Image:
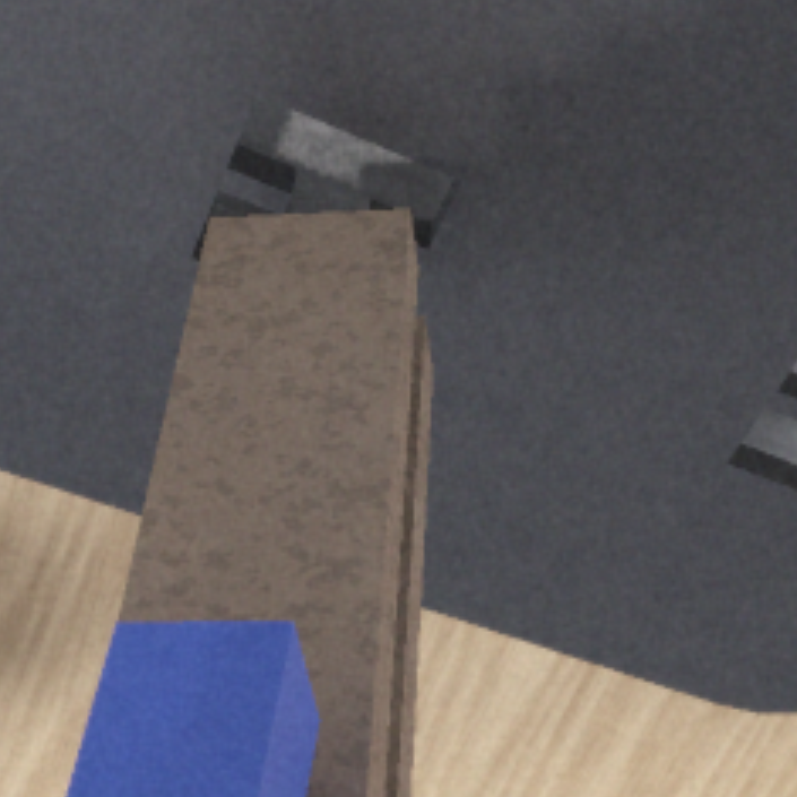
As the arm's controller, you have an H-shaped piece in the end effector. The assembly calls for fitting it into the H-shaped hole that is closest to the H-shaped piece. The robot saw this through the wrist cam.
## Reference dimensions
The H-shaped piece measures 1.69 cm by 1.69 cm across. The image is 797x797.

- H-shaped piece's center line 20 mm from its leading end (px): (308, 424)
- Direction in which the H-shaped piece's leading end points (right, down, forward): [-0.11, -0.67, 0.74]
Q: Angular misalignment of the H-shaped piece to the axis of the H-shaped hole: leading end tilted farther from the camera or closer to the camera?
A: Farther
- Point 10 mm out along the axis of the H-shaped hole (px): (311, 284)
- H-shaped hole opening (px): (324, 220)
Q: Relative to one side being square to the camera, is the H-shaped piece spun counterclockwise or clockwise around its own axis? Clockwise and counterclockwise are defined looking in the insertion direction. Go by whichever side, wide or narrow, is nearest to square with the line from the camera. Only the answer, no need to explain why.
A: Counterclockwise
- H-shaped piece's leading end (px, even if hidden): (326, 291)
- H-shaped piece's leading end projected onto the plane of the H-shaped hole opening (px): (338, 228)
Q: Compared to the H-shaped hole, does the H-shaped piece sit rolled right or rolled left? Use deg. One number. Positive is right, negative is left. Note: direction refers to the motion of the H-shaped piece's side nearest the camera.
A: -28
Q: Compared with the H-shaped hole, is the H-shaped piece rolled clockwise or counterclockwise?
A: Counterclockwise
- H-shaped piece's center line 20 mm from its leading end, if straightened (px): (298, 437)
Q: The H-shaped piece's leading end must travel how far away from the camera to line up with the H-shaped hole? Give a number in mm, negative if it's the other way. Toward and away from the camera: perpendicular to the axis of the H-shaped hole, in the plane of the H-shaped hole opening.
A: -0.5
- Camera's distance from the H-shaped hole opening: 18.2 cm
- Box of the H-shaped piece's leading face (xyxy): [225, 214, 420, 364]
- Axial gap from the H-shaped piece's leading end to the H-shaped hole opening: 9.9 mm
